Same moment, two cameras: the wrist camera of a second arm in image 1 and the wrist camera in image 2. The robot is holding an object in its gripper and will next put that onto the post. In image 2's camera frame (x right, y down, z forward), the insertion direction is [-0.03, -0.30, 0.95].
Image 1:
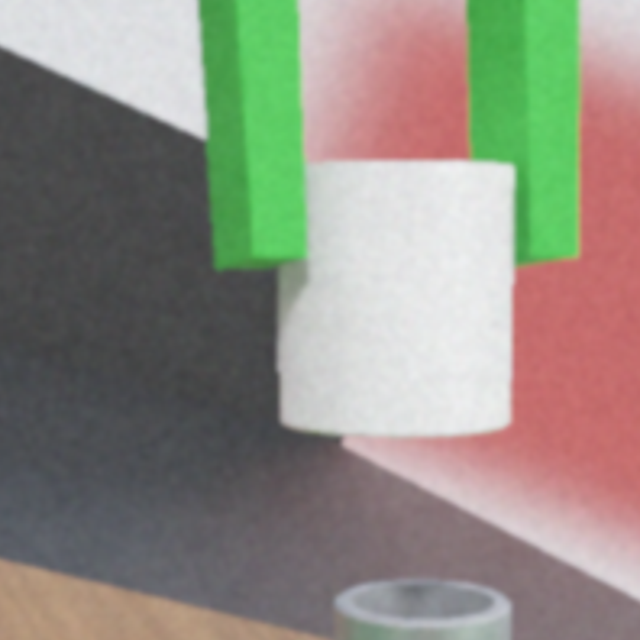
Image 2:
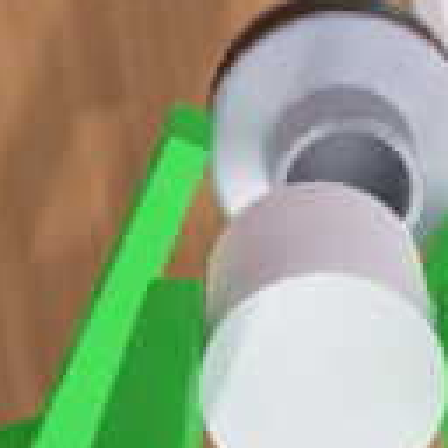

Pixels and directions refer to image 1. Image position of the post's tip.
(422, 600)
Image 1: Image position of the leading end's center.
(394, 421)
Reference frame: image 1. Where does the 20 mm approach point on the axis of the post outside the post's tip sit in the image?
(424, 424)
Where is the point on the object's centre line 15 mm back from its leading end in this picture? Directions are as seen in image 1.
(395, 281)
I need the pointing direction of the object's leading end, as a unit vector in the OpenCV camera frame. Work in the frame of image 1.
[0.00, 0.99, 0.14]
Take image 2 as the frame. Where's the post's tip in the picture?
(348, 191)
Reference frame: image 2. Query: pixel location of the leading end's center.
(314, 280)
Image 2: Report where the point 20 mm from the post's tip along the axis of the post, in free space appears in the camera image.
(358, 250)
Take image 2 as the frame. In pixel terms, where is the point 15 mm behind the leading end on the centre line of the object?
(319, 336)
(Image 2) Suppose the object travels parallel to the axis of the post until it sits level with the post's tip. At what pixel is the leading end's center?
(309, 216)
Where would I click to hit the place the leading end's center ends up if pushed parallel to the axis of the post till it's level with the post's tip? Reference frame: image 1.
(393, 611)
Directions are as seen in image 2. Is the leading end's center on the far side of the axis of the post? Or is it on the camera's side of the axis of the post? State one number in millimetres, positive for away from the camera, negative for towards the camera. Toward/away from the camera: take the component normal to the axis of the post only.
3
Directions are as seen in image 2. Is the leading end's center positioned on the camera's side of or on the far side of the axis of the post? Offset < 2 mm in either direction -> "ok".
far side
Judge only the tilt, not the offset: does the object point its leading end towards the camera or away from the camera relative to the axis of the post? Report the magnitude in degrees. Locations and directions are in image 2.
0 deg
